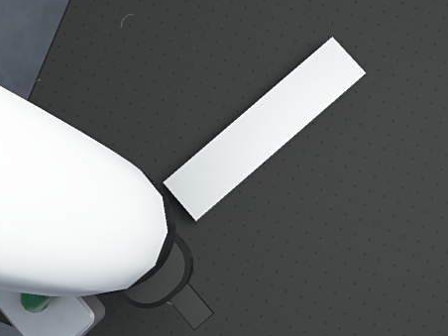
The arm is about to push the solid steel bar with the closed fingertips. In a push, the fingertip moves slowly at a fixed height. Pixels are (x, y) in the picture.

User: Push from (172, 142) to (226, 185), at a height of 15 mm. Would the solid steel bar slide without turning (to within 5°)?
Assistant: No
